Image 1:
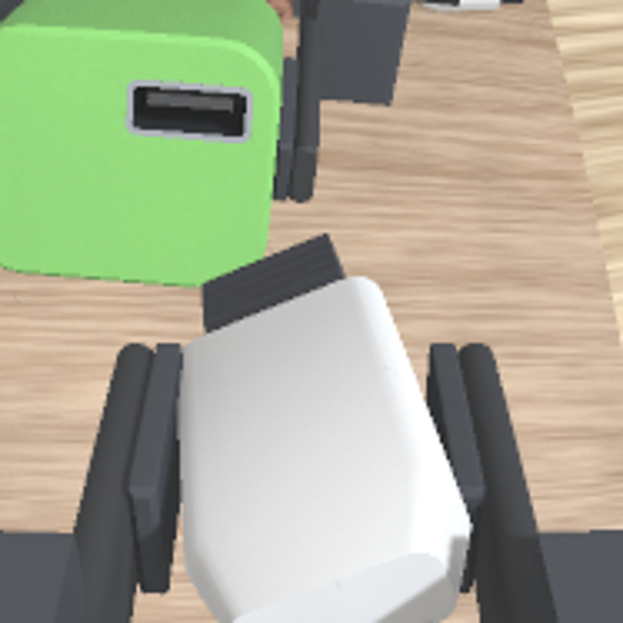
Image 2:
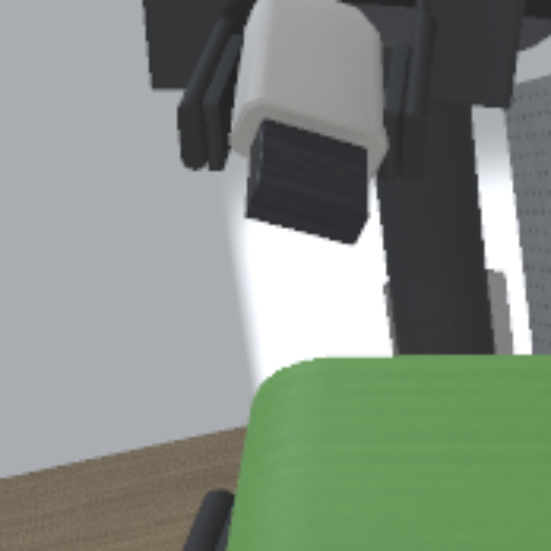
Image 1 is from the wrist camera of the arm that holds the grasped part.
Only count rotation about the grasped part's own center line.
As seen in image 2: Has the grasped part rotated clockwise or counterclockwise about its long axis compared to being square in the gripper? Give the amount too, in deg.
clockwise, 21 degrees

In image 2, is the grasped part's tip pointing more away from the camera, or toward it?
toward

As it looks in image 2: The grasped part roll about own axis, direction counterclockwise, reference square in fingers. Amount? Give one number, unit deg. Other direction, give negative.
-21
